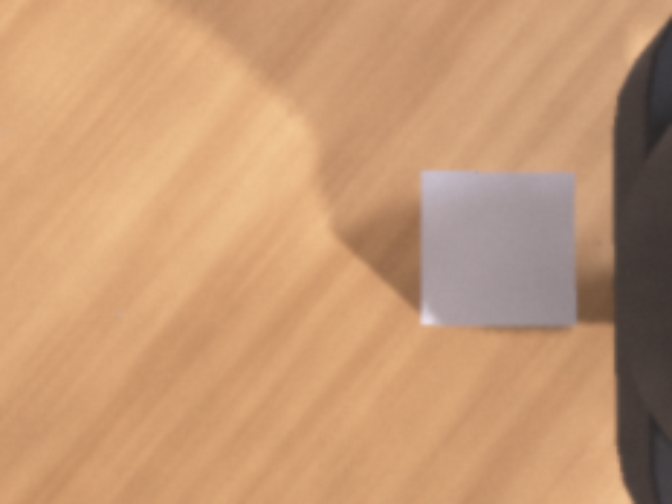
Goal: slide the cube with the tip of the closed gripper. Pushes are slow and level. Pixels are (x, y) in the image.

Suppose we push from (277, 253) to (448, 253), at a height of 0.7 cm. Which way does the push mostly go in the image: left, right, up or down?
right

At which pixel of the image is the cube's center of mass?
(493, 251)

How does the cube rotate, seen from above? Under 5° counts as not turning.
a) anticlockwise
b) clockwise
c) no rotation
c
